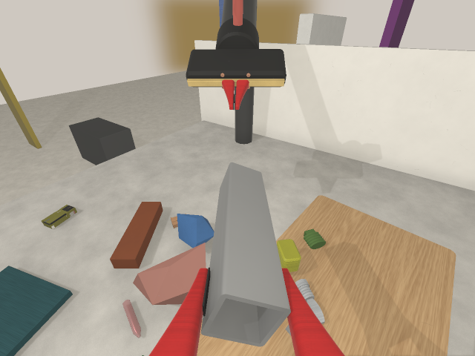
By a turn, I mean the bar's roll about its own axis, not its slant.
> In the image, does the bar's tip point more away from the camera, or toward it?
away

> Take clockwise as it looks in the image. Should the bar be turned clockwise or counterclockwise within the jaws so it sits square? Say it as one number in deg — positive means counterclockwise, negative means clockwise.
21

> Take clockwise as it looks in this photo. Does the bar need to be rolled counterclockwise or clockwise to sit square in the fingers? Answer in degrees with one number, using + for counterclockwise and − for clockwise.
21
